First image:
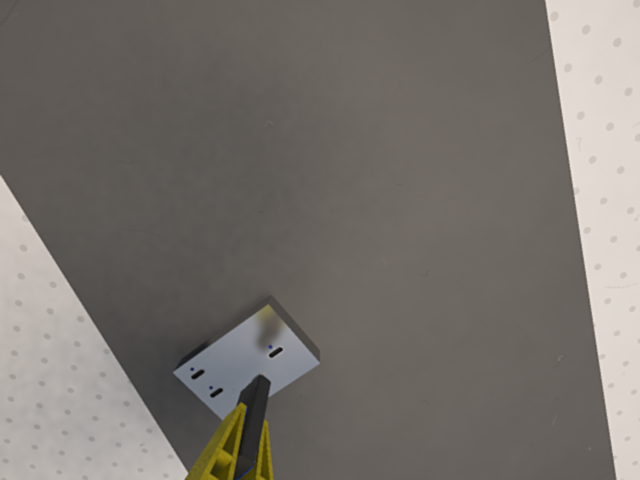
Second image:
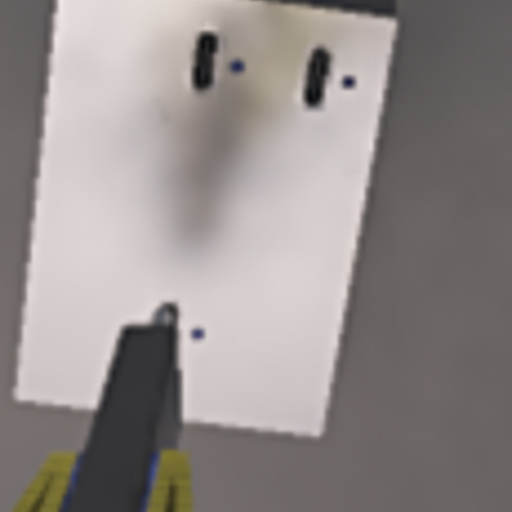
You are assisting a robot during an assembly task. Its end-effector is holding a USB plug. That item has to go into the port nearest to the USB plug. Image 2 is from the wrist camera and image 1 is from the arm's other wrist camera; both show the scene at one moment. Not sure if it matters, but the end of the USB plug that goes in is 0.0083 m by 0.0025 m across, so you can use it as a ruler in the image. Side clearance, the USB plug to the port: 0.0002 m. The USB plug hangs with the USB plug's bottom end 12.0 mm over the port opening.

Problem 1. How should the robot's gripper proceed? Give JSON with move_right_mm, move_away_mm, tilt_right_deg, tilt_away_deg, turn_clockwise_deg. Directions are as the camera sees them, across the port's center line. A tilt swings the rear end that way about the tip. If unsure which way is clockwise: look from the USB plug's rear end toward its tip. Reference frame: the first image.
{"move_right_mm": 5.9, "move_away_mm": -6.6, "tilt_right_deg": 0, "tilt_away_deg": 0, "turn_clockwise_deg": 9}
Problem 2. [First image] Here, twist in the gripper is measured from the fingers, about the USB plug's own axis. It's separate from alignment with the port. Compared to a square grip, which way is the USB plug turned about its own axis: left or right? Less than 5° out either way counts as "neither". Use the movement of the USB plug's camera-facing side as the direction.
neither
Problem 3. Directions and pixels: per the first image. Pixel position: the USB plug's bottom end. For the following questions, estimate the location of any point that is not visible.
(258, 376)
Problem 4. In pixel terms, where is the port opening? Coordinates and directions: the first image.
(275, 352)
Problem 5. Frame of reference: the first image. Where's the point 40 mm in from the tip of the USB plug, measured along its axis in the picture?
(239, 451)
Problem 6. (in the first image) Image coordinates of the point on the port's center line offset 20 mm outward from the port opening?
(270, 378)
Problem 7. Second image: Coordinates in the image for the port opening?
(166, 329)
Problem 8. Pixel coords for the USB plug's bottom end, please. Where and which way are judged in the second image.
(161, 334)
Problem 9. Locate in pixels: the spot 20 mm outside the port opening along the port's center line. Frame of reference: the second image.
(140, 440)
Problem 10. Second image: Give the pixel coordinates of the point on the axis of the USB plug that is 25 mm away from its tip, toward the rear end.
(122, 494)
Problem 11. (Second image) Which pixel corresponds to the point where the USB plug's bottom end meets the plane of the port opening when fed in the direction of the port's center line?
(176, 274)
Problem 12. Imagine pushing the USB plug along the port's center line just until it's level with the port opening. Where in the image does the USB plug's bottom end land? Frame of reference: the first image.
(262, 361)
